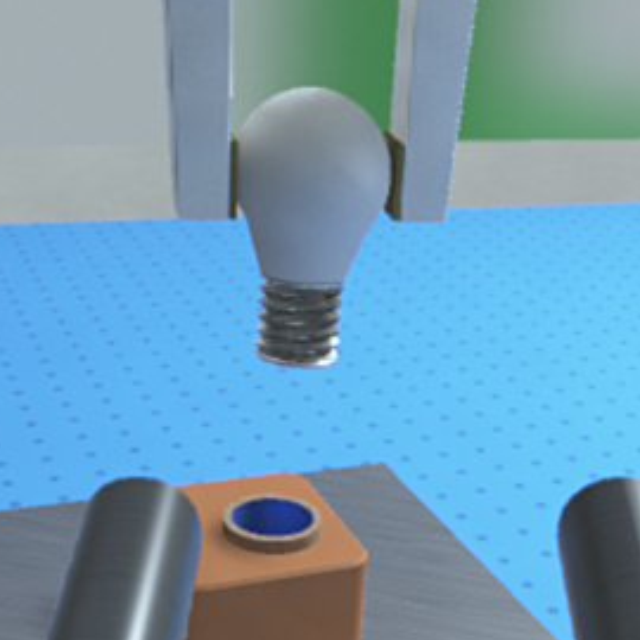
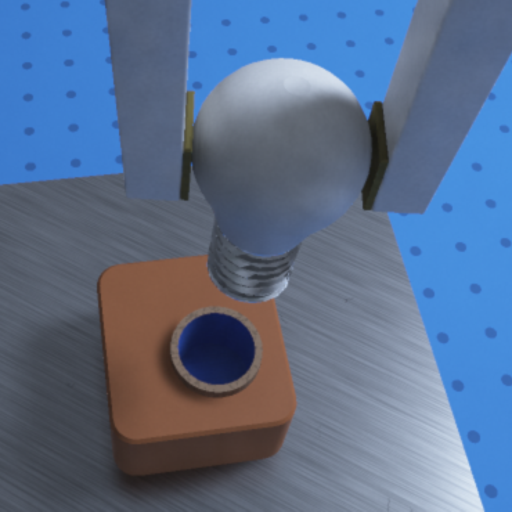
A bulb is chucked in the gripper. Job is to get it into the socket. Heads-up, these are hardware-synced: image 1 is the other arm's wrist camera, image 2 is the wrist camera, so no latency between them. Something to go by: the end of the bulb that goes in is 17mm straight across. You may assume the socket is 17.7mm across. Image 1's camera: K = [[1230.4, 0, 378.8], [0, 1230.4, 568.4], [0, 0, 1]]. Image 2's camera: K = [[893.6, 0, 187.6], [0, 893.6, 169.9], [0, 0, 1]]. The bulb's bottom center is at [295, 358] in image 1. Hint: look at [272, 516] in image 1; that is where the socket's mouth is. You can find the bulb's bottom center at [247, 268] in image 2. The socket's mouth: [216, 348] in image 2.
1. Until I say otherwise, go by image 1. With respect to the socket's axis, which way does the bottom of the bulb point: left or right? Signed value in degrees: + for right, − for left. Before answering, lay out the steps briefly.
Bottom at [295, 358]
50 mm back along its center line: [317, 92]
If it were straight, that would be at [306, 95]
The difference has a component of 11.7 px right
At about 5.51 px/mm, that's 11.7 / 5.51 = 2.1 mm
Its top leans asin(2.1 / 50) = 2° that way, so its bottom points left
Final answer: -2
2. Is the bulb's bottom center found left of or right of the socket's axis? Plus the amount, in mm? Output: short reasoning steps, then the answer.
Bottom at [295, 358], socket at [272, 516]
Gap along the axis ≈ 35.1 mm
Pushed straight in, it lands at [289, 513]
Its miss has a component of 16.5 px right
Scale that way ≈ 4.69 px/mm
Offset = 16.5 / 4.69 = 3.5 mm
Final answer: Right, 3.5 mm
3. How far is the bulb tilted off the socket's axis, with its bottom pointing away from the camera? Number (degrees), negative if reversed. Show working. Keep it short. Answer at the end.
If it were straight, the bulb would be seen about 69° from end-on
It's seen about 75° from end-on
Its top leans 75 - 69 = 6° away from the camera, so its bottom points towards the camera
Final answer: -6
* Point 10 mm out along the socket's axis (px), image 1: [274, 474]
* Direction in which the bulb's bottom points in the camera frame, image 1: [-0.11, 0.90, 0.42]
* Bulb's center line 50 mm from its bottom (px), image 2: [296, 88]
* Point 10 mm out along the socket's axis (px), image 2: [219, 329]
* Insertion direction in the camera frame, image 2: [-0.04, 0.58, 0.82]
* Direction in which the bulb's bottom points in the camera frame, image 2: [-0.10, 0.64, 0.76]
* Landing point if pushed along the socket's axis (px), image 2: [233, 343]
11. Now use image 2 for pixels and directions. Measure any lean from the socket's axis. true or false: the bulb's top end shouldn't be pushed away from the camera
true
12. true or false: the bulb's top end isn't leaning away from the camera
false
